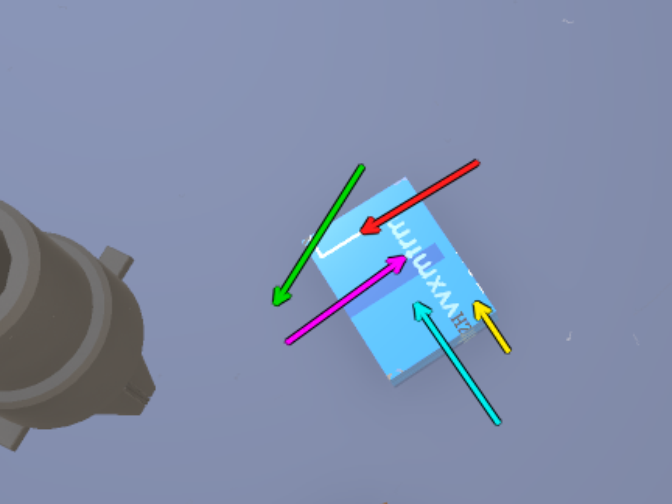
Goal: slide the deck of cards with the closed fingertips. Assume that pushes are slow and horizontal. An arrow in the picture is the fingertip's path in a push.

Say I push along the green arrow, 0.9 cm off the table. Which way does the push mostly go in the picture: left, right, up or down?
down

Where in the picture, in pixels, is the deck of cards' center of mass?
(400, 280)

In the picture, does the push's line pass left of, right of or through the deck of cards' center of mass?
Left of it

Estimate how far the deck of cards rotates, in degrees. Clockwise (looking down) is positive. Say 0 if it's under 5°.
-20
